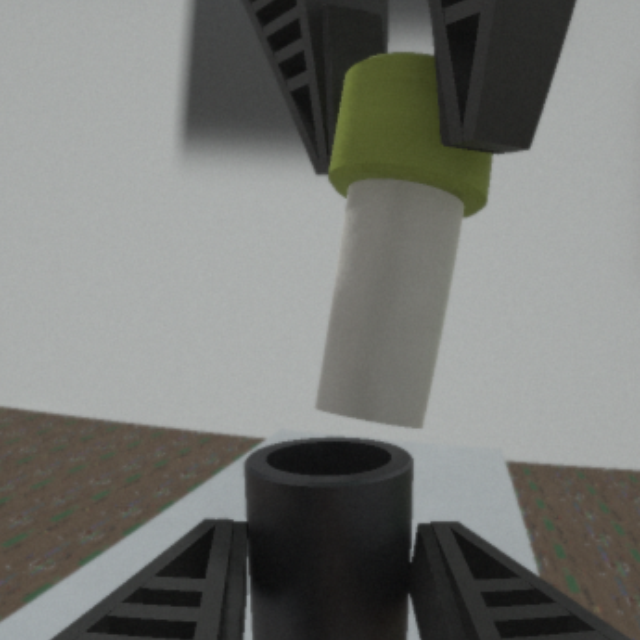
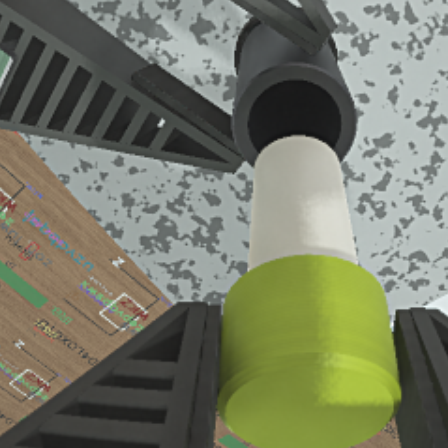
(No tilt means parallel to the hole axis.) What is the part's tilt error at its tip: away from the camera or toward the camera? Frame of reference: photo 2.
The tip is off by 15° toward the camera.
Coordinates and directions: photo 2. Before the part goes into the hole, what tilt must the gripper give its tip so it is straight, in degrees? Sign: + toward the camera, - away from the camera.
-15°
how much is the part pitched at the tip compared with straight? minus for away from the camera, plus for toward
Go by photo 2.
+15°
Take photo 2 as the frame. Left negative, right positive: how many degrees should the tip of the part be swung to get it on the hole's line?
-2°
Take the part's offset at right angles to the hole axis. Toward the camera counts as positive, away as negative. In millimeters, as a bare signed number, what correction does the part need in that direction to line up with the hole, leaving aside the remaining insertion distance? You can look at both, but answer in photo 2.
6.6
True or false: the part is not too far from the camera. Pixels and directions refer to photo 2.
False
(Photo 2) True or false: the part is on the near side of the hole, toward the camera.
False
